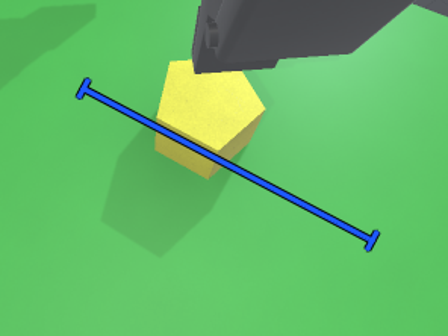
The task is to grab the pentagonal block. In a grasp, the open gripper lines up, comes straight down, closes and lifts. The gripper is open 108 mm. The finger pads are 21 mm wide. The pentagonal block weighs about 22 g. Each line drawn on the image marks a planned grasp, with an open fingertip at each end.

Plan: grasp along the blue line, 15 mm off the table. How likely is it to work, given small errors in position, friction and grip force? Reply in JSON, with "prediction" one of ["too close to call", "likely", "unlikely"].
{"prediction": "likely"}
